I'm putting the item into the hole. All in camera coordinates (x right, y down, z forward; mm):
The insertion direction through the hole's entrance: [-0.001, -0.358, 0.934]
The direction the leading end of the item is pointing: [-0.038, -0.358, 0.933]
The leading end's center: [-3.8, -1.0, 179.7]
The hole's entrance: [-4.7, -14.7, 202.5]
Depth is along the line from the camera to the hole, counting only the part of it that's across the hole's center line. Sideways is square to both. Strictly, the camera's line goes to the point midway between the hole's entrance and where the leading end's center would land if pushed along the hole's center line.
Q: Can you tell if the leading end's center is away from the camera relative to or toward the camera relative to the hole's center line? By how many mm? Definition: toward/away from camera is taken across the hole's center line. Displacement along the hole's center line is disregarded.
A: away, 5 mm
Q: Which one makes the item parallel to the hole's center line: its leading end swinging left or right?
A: right
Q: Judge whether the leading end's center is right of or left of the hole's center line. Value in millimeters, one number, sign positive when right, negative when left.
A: 1
